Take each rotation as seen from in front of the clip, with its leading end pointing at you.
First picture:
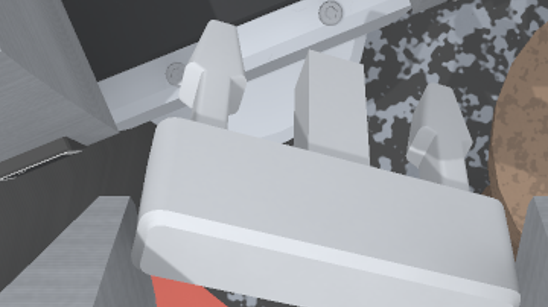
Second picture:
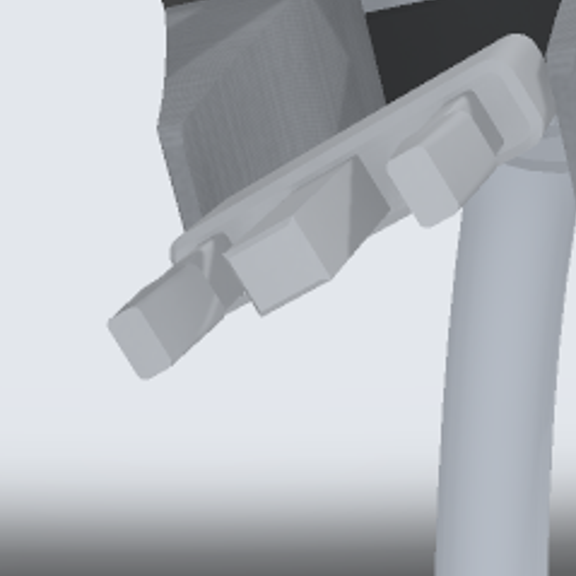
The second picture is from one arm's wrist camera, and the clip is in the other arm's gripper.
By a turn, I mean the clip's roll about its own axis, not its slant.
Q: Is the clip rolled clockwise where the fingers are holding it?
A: no

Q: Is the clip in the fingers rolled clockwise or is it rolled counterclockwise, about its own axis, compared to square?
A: counterclockwise

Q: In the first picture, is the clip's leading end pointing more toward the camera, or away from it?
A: away
